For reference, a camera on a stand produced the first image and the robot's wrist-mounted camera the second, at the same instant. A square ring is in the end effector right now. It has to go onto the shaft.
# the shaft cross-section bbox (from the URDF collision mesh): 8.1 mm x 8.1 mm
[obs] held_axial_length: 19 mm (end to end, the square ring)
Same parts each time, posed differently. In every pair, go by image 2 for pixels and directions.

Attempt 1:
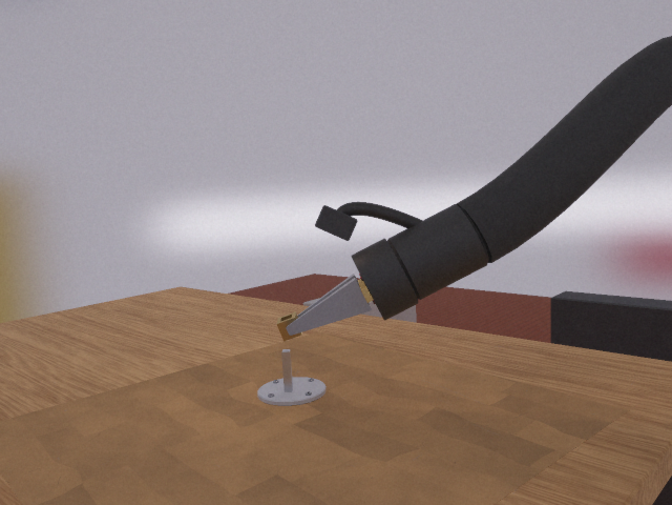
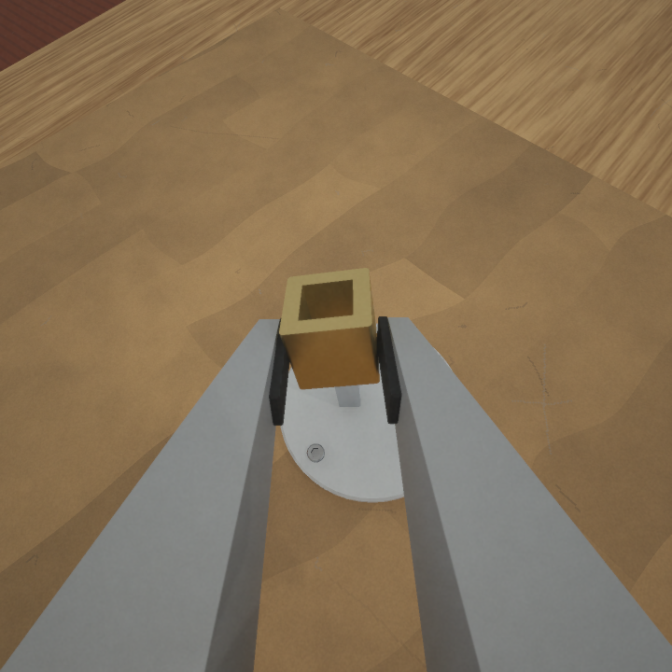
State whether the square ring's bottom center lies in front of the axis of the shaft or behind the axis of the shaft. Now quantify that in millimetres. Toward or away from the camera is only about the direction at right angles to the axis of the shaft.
In front, 8.5 mm
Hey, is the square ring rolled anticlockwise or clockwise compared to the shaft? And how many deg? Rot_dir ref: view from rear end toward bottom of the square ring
Anticlockwise, 1°
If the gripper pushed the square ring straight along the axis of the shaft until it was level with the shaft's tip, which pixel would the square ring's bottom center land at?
(343, 378)

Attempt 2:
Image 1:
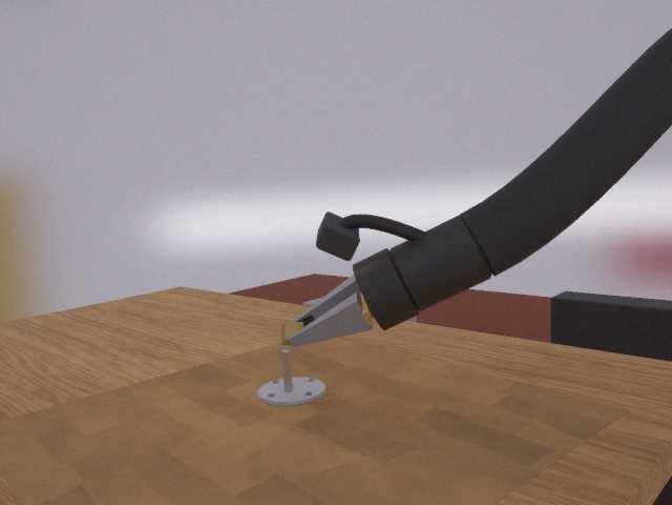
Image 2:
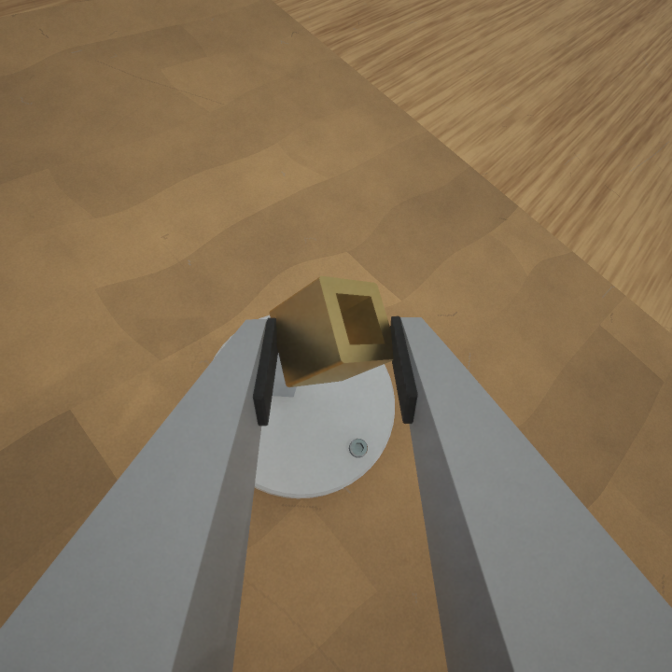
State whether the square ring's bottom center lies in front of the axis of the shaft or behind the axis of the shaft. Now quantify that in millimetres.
In front, 6.4 mm
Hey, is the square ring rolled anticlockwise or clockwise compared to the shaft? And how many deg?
Anticlockwise, 19°
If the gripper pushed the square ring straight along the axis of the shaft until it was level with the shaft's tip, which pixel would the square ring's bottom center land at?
(304, 357)

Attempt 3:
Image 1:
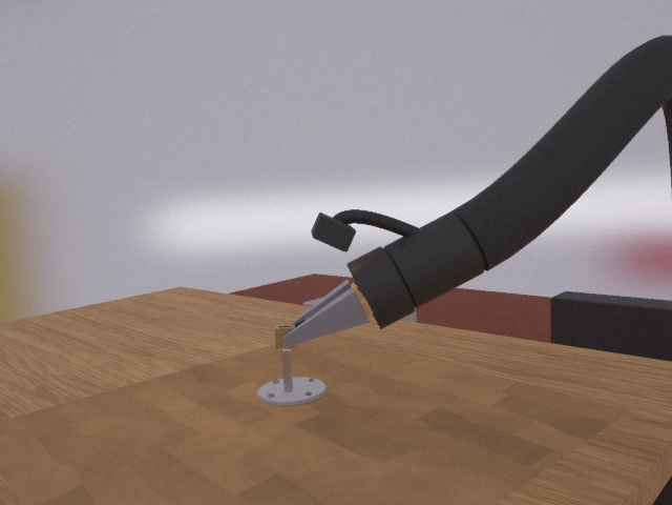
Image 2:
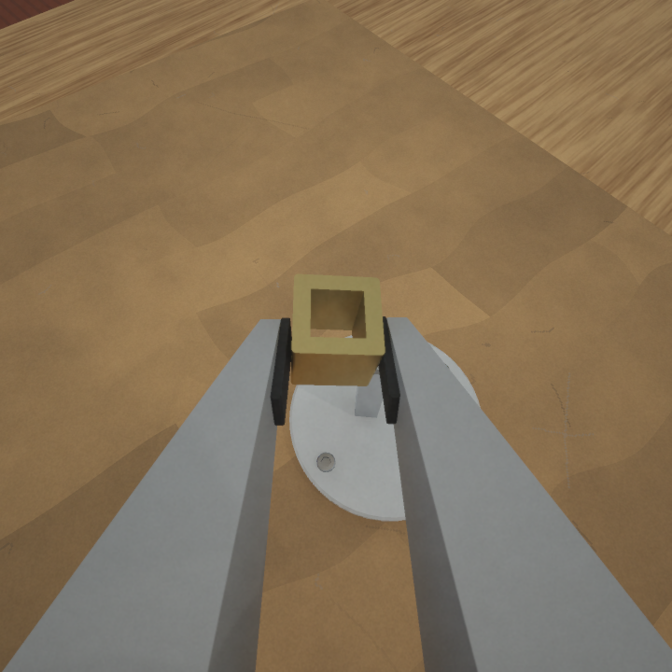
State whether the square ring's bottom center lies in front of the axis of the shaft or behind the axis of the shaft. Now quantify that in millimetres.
In front, 2.3 mm
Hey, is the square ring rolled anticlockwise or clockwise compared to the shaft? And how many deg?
Anticlockwise, 6°
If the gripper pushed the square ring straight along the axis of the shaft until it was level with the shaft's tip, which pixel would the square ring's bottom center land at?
(330, 362)

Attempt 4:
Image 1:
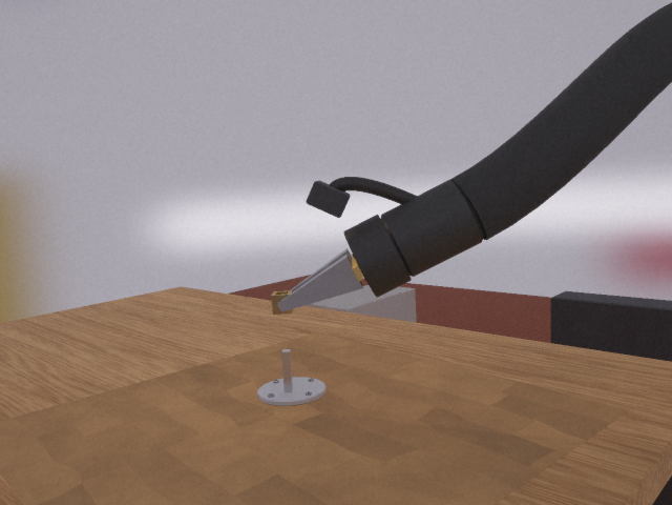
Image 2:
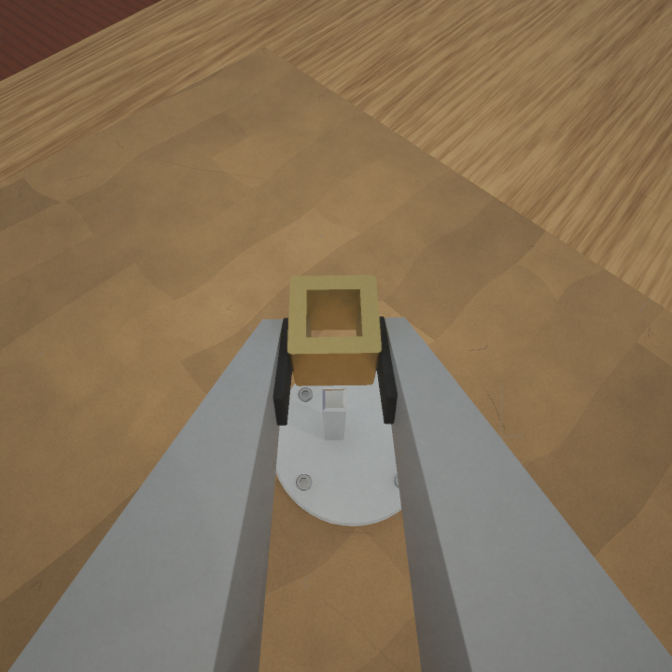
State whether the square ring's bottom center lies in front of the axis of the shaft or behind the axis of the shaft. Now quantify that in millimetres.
0.0 mm
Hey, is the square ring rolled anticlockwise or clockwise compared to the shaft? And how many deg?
0°
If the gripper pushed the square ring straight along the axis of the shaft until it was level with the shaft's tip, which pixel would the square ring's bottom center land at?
(334, 399)

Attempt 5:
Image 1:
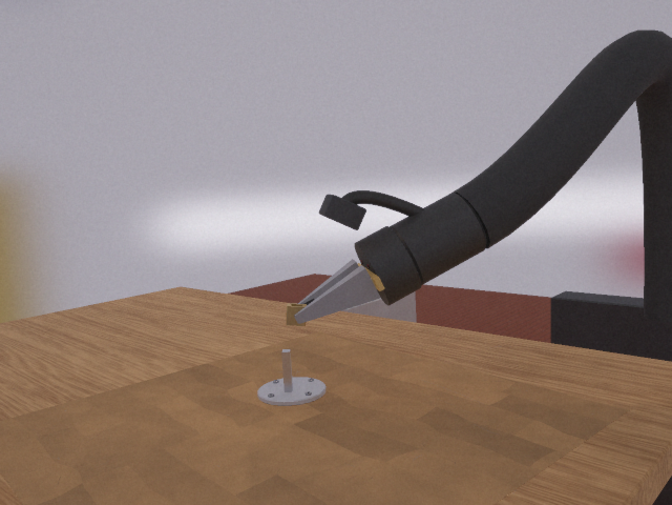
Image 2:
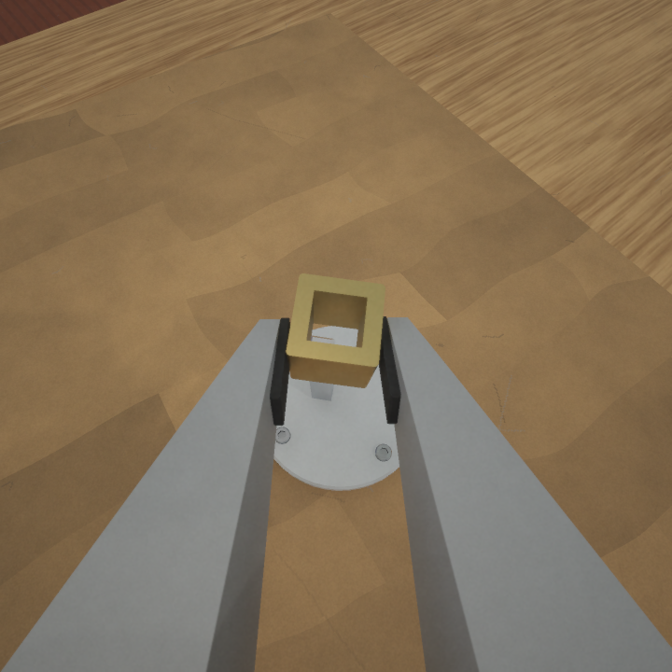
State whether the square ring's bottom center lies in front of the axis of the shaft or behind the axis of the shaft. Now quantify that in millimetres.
In front, 12.4 mm
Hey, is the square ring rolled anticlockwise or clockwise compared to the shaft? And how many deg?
Anticlockwise, 3°
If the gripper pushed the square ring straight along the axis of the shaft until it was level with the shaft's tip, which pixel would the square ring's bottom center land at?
(333, 381)

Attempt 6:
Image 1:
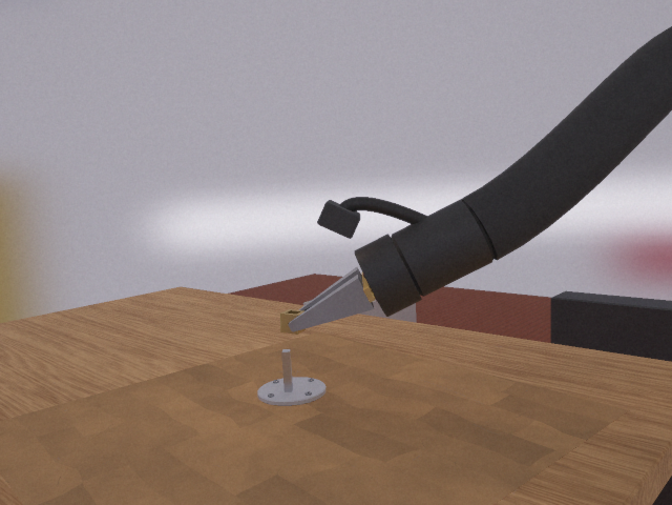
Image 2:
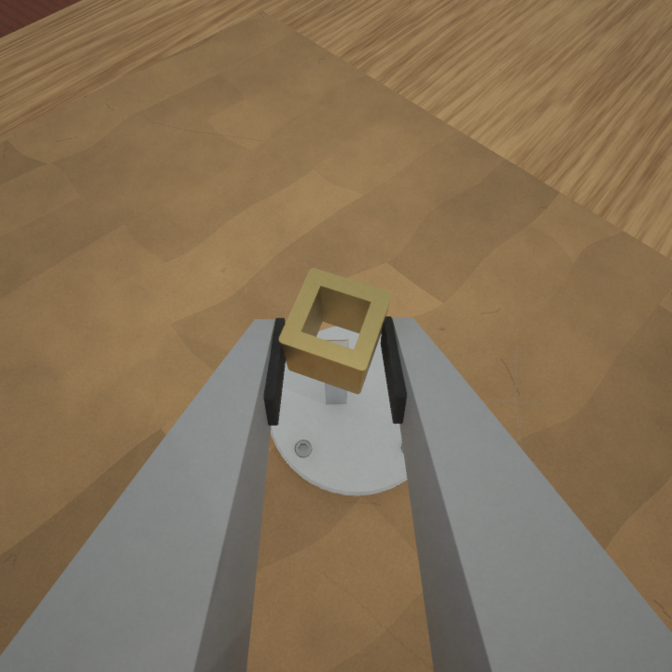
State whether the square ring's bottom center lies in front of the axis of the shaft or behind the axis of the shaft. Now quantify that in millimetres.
In front, 8.7 mm
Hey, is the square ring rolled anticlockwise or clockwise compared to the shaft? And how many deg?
Clockwise, 21°
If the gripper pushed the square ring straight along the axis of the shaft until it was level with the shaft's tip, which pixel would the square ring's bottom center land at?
(335, 376)
